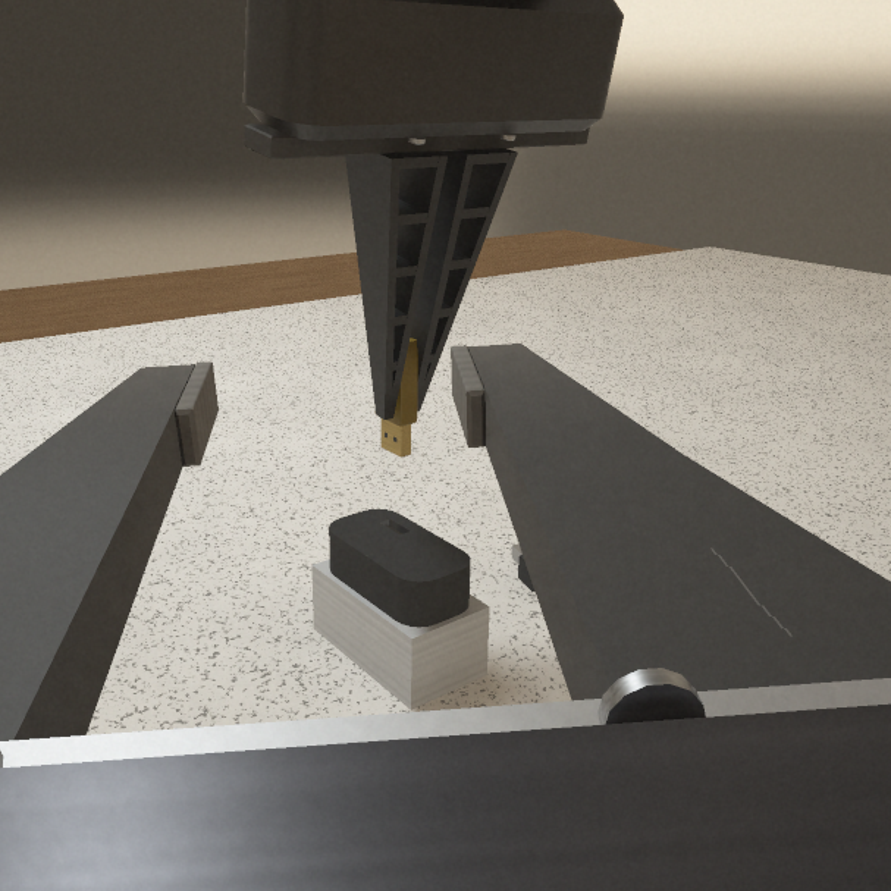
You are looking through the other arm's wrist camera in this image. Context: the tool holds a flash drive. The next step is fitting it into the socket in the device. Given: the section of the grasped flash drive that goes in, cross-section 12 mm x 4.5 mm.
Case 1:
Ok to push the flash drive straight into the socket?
Yes. It's lined up and straight, so push it straight in.
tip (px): [395, 451]
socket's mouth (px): [395, 526]
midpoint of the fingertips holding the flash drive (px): [397, 412]
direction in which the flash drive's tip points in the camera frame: [0.00, 0.94, 0.33]
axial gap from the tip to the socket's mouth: 29.3 mm
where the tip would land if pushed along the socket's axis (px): [395, 526]
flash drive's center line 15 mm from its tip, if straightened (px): [395, 410]
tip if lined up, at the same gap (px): [395, 451]
